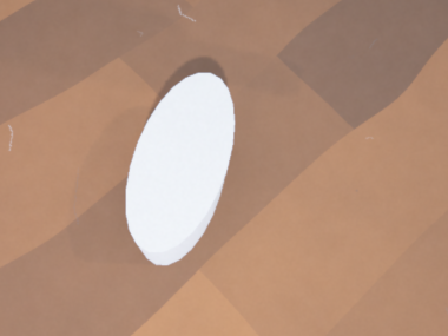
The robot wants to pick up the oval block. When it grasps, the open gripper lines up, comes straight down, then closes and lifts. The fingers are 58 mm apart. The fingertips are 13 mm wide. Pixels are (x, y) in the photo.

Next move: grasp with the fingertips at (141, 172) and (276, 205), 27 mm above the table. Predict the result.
A finger hits the oval block on the way in.
